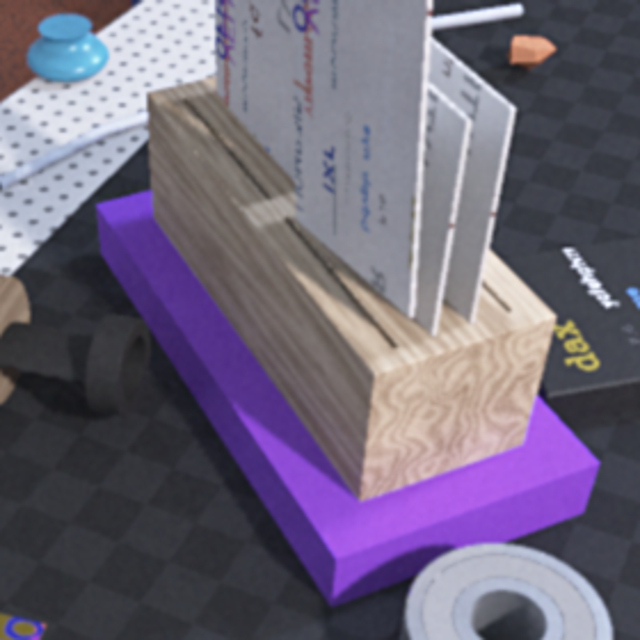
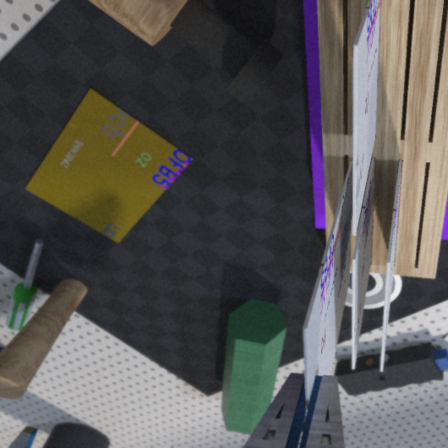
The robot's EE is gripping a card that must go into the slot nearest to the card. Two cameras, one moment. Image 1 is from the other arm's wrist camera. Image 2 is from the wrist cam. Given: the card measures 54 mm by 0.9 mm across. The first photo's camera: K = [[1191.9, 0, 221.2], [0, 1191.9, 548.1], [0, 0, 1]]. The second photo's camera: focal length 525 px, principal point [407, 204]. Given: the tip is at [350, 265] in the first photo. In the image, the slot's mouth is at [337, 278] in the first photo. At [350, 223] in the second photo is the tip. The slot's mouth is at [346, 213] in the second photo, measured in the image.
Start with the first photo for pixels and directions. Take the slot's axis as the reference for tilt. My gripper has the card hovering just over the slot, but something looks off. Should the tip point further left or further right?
Further left.
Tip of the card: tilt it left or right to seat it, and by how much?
Left by 4°
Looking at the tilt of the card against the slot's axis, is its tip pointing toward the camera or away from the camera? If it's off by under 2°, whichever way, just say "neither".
Toward
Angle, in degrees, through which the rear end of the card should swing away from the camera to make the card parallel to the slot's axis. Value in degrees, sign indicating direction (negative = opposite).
-8
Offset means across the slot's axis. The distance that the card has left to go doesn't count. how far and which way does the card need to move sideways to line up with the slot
2.8 mm left
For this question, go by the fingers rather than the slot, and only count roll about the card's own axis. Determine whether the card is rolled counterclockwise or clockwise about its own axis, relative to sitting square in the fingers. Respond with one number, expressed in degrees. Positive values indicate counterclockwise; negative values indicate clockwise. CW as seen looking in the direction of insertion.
0
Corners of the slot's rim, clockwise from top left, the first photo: [284, 219], [289, 218], [396, 344], [391, 346]
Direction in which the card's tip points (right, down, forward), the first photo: [0.05, 0.75, 0.66]
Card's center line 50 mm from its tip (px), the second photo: [330, 311]
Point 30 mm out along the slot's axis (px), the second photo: [333, 267]
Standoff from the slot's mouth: 4.2 mm
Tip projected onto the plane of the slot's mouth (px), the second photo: [351, 217]
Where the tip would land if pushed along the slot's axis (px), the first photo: [349, 280]
